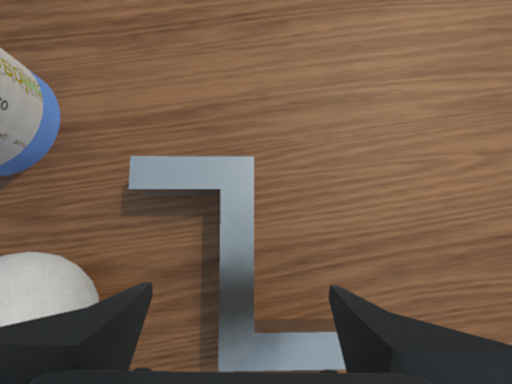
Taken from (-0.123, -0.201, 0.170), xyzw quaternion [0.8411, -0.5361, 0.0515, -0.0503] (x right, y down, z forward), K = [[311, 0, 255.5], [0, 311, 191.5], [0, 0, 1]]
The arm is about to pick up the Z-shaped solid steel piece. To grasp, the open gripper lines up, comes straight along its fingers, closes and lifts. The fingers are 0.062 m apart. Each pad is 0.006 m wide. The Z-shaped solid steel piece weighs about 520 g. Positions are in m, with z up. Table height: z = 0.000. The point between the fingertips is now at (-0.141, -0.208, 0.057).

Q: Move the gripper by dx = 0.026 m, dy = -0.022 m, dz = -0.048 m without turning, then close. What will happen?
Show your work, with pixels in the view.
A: Open fingertips: (242, 244) and (362, 246)
Their height above the table: 0.009 m
Way in: a finger hits the Z-shaped solid steel piece at (241, 264).
Answer: A finger hits the Z-shaped solid steel piece on the way in.

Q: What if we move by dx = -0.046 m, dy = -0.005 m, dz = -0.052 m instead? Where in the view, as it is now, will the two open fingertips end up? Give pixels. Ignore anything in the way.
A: (149, 363) and (275, 364)

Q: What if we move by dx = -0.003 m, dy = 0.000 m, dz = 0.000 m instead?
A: (148, 295) and (326, 298)

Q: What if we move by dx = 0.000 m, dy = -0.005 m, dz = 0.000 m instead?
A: (166, 295) and (342, 298)

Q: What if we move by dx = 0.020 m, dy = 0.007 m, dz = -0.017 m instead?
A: (171, 228) and (320, 232)

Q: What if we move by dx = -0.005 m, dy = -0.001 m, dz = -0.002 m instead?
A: (150, 302) and (325, 305)
